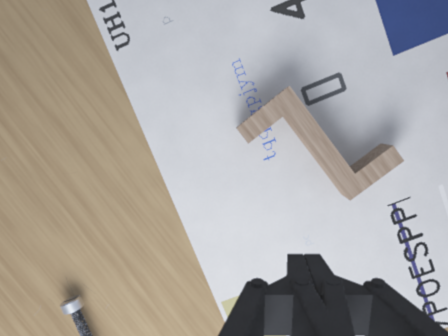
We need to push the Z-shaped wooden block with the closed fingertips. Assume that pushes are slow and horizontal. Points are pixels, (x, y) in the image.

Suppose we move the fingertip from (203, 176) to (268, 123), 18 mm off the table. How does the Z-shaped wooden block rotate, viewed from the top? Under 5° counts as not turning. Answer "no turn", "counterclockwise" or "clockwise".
clockwise
